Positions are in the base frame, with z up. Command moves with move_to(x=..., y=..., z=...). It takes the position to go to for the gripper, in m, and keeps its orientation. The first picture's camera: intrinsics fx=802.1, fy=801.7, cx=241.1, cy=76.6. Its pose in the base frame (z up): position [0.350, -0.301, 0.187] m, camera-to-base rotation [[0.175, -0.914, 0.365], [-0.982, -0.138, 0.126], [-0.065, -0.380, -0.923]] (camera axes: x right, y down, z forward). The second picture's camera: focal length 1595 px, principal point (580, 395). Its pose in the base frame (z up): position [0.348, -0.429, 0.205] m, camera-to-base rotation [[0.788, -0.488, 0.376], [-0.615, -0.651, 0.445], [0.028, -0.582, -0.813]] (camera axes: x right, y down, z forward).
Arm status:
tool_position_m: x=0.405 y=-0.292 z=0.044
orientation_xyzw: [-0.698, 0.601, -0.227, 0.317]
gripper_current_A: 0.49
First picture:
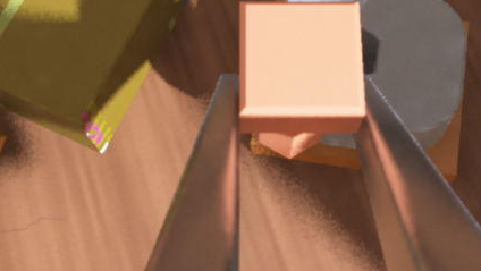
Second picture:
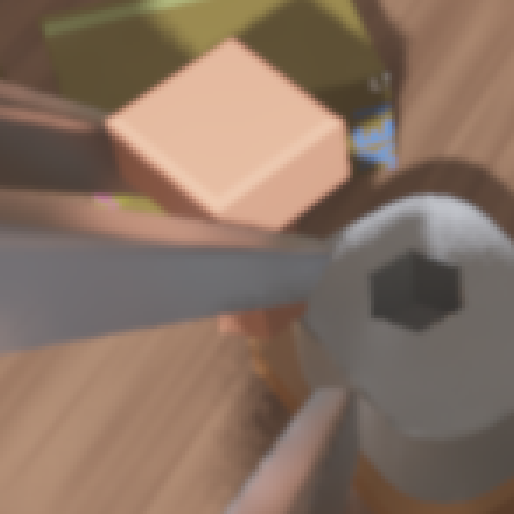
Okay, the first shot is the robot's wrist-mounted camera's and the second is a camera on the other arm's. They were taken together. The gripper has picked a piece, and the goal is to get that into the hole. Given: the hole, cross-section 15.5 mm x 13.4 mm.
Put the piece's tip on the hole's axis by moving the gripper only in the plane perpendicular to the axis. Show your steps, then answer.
Now at x=0.405 y=-0.292 z=0.044
Move by x=0.020 y=-0.010 z=0.000
x: 0.405 + 0.020 = 0.425
y: -0.292 - 0.010 = -0.302
z: 0.044 + 0.000 = 0.044
=> move_to(x=0.425, y=-0.302, z=0.044)
